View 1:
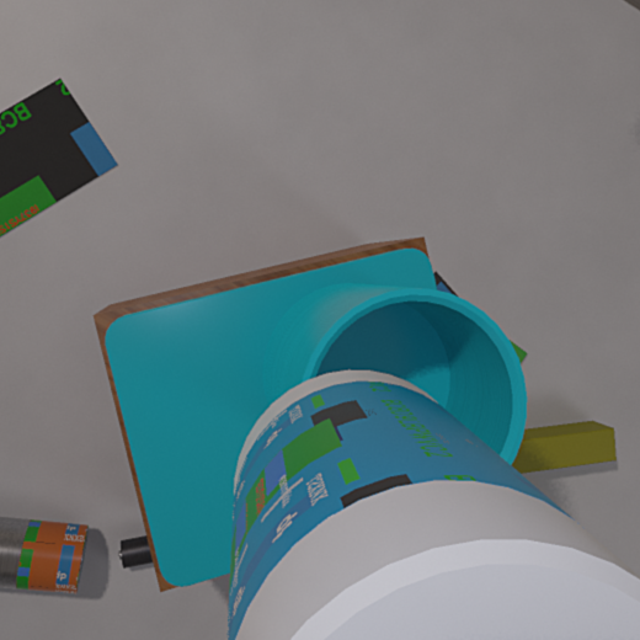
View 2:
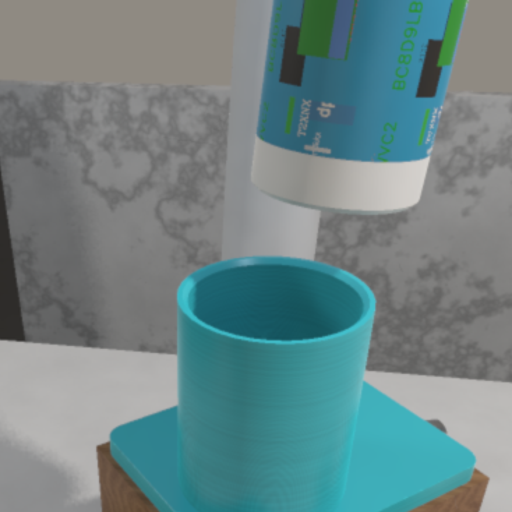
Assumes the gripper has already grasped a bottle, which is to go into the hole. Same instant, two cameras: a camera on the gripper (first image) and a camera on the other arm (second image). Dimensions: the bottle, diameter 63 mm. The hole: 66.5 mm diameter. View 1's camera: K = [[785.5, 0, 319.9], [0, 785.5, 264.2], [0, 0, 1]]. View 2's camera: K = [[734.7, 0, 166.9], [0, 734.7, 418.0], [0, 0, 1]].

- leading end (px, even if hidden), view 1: (353, 486)
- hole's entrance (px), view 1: (416, 407)
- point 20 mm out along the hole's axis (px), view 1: (438, 419)
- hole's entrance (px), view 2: (274, 295)
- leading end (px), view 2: (332, 191)
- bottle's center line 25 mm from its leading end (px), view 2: (345, 121)
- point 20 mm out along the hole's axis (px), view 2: (278, 244)
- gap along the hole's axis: 31.9 mm
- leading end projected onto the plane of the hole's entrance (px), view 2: (323, 270)
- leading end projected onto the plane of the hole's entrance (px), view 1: (328, 458)
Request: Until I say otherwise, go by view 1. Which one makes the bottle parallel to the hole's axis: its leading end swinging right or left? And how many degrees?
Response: 6 degrees left
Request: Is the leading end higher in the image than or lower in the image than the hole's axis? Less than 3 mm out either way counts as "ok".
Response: lower
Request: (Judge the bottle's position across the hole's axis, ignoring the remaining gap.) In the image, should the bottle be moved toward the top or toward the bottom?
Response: Top
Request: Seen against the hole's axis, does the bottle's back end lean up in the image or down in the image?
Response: down
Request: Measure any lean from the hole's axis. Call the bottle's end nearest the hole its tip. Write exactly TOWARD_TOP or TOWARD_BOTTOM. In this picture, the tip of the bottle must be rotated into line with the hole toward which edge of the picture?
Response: TOWARD_BOTTOM
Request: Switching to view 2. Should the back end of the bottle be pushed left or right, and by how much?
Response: Left, 4°
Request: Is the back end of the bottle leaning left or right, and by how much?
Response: Right, 4°
